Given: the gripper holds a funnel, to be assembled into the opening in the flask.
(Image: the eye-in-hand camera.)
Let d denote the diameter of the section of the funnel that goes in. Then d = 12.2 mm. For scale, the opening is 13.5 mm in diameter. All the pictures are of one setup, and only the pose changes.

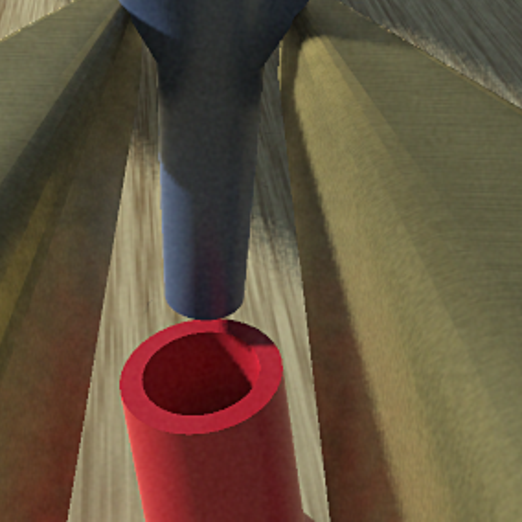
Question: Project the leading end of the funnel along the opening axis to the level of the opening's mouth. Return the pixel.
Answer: [208, 318]

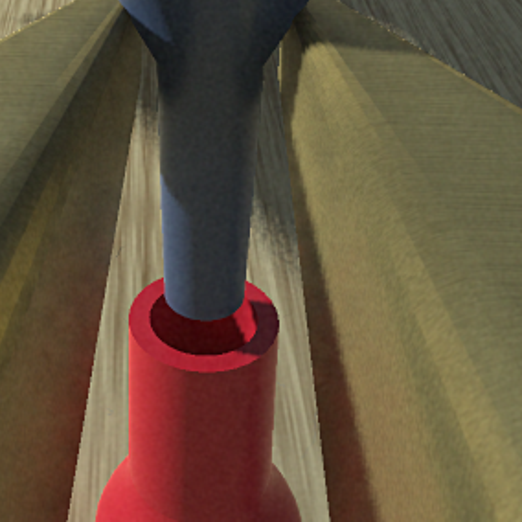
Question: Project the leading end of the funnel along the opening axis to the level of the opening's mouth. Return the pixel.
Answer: [203, 319]

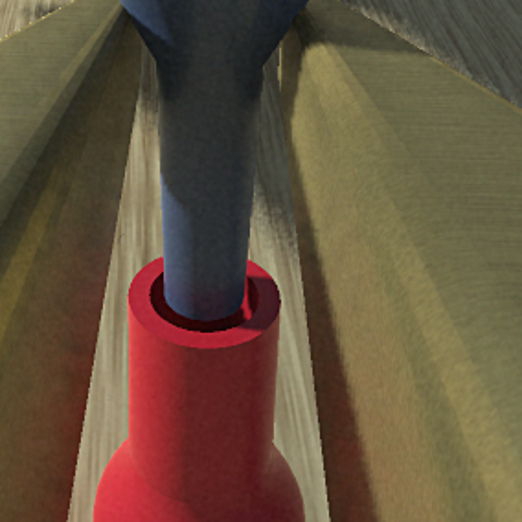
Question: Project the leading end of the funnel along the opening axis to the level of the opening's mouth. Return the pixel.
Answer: [204, 294]

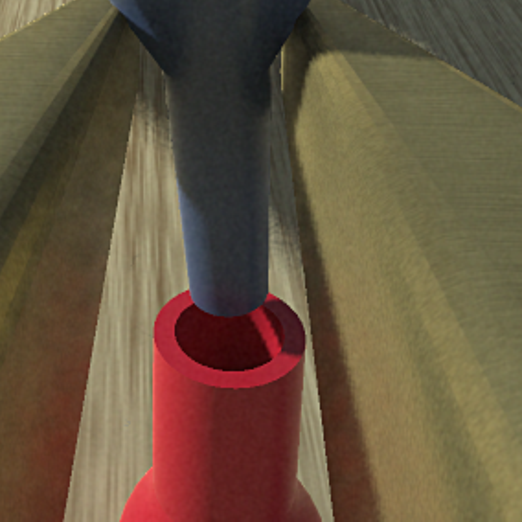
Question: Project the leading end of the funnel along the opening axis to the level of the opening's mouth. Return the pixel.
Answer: [228, 316]

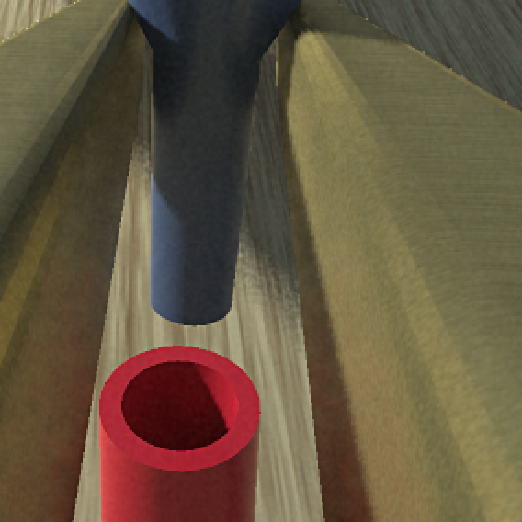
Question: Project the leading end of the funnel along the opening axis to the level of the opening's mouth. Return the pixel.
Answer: [189, 362]

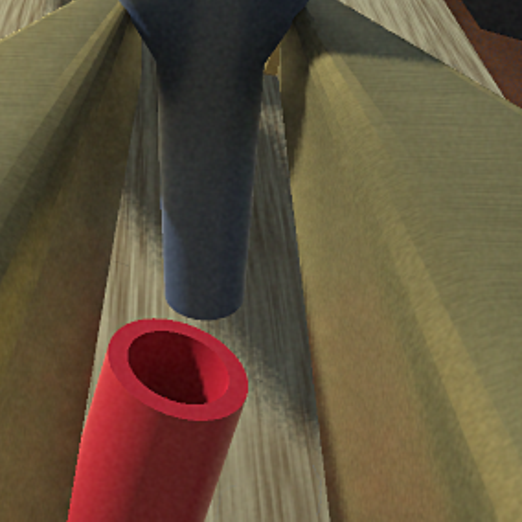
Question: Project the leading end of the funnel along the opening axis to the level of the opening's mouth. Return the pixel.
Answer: [177, 378]

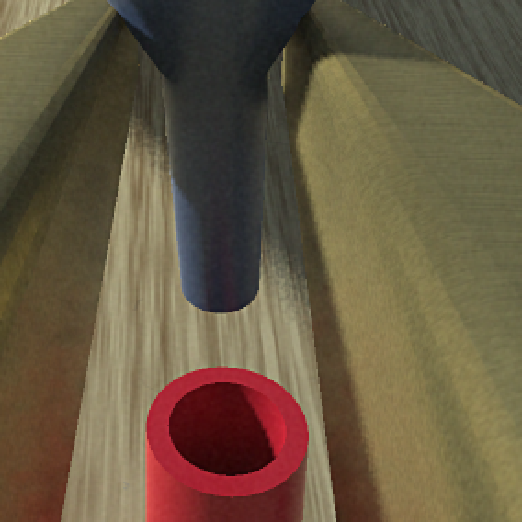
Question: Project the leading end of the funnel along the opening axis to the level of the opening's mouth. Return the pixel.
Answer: [218, 347]

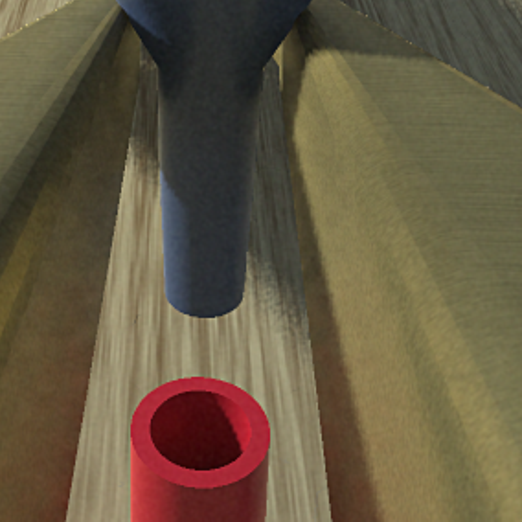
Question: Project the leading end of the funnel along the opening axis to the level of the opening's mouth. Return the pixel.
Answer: [200, 440]
